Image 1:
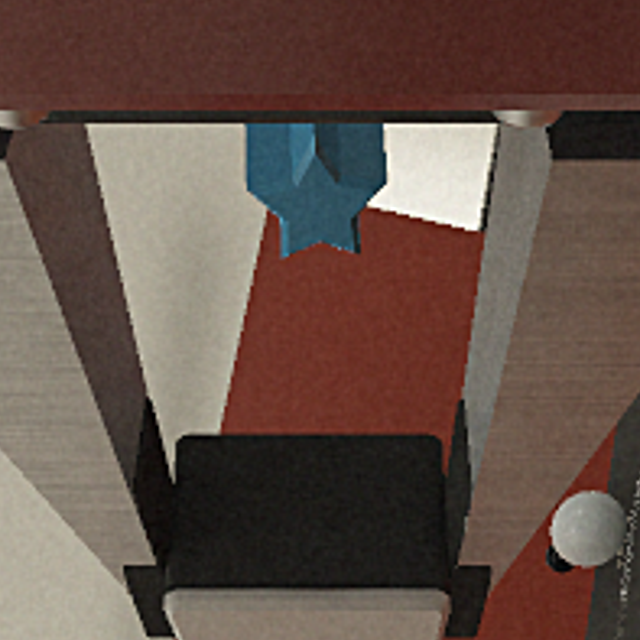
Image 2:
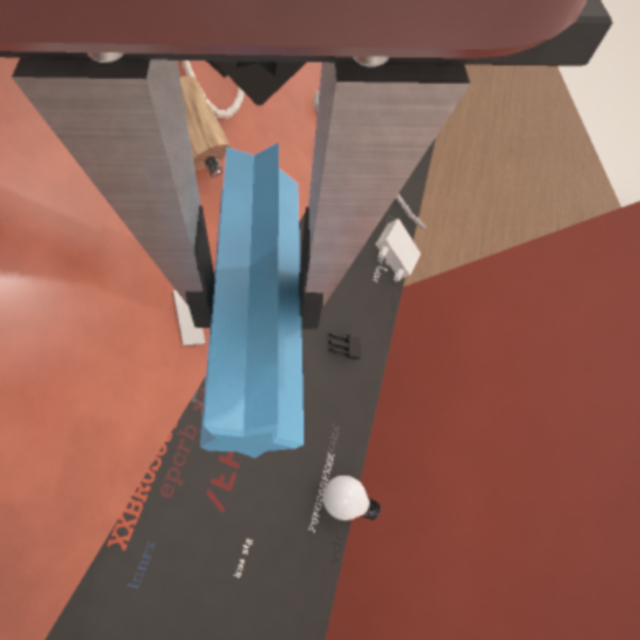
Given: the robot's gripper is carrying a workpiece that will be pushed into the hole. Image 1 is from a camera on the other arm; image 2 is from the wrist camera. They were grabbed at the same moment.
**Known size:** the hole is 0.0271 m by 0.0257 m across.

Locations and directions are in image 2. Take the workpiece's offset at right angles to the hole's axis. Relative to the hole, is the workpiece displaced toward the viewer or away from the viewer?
Away from the viewer

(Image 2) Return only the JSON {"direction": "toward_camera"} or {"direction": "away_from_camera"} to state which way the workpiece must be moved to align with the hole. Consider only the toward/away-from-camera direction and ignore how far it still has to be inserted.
{"direction": "toward_camera"}

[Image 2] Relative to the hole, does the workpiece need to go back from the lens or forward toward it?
Forward toward the lens, 2 mm.

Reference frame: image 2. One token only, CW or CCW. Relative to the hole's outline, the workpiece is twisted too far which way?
CW

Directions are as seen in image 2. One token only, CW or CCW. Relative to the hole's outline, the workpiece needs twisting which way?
CCW

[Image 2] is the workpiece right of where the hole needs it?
yes

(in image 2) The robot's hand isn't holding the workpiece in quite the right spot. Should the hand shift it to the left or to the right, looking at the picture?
It should shift it to the left.

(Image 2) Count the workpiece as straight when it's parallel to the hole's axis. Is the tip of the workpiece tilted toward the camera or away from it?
away
